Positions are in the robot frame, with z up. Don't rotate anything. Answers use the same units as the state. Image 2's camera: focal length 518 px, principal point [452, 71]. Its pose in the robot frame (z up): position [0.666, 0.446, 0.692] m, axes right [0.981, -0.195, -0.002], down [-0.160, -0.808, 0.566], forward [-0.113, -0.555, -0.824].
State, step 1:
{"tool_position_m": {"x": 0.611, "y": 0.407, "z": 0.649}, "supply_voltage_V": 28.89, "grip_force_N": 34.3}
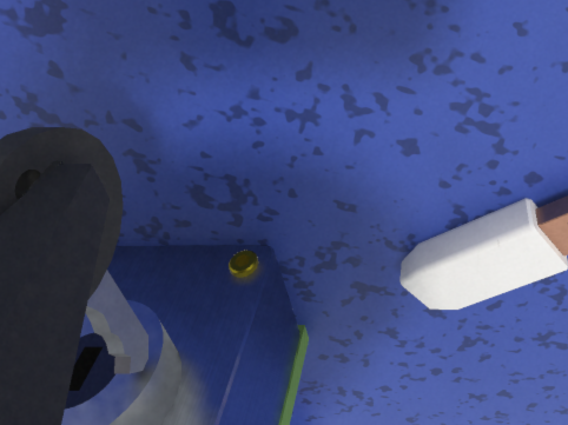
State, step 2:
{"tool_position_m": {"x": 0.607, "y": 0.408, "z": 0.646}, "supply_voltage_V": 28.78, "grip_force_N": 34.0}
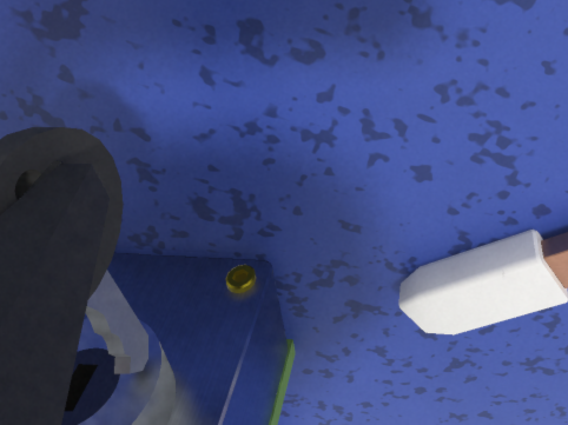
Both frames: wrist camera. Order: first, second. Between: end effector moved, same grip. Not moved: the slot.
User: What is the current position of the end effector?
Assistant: {"x": 0.607, "y": 0.408, "z": 0.646}

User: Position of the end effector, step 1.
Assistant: {"x": 0.611, "y": 0.407, "z": 0.649}

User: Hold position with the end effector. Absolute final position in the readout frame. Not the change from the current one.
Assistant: {"x": 0.607, "y": 0.408, "z": 0.646}
